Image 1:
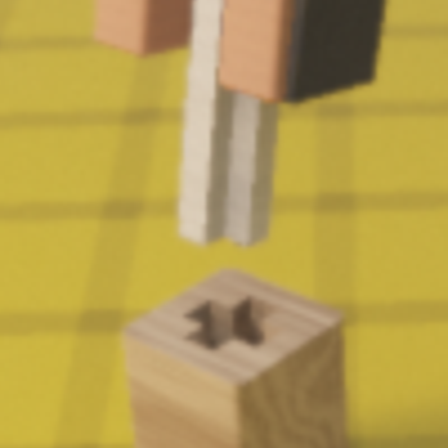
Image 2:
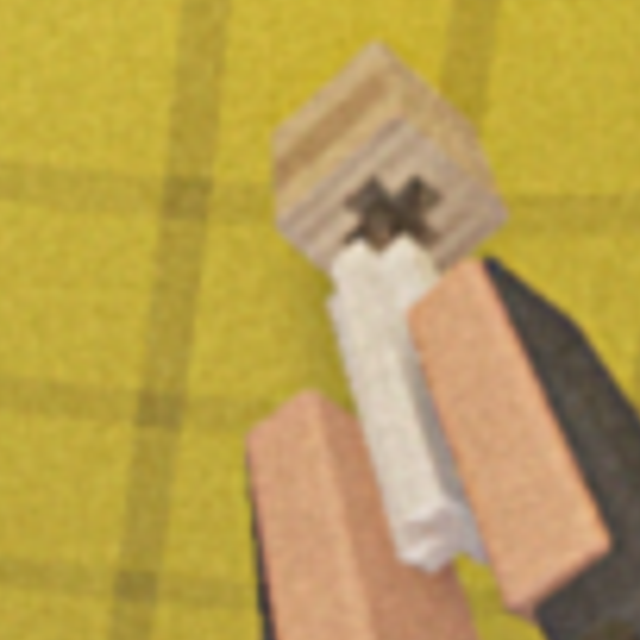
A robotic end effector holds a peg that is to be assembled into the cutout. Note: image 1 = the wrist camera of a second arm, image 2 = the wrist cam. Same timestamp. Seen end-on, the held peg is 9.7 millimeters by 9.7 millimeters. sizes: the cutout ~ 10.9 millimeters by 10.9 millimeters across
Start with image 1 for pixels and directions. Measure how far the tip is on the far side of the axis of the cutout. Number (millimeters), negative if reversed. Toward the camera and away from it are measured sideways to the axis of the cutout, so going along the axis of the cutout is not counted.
-2.7
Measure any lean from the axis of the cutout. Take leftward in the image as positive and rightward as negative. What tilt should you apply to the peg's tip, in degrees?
-7.6°
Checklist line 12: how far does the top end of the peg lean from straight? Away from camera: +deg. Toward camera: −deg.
6.7°
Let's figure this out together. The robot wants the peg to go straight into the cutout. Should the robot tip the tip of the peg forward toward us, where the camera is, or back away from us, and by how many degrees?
Back away from us, 6.7 degrees.
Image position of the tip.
(223, 233)
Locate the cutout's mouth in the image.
(232, 323)
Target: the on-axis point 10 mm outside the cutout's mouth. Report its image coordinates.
(226, 243)
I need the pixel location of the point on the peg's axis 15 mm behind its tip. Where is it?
(233, 97)
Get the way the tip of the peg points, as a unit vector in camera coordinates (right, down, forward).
[-0.12, 0.93, 0.36]
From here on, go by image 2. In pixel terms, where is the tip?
(376, 273)
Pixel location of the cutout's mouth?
(392, 221)
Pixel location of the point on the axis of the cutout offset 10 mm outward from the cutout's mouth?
(401, 263)
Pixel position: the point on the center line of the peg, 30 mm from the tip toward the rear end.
(444, 474)
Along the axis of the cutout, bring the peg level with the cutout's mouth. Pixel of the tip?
(366, 219)
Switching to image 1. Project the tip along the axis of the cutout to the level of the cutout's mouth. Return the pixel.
(230, 336)
